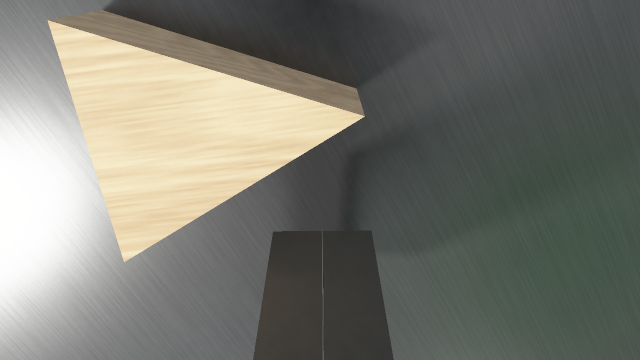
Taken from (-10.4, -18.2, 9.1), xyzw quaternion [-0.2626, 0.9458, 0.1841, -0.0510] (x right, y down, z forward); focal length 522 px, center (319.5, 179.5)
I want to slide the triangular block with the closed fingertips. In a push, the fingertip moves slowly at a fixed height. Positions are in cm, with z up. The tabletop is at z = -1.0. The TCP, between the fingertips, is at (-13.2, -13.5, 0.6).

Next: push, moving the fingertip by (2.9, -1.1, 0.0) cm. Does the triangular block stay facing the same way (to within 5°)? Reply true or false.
true
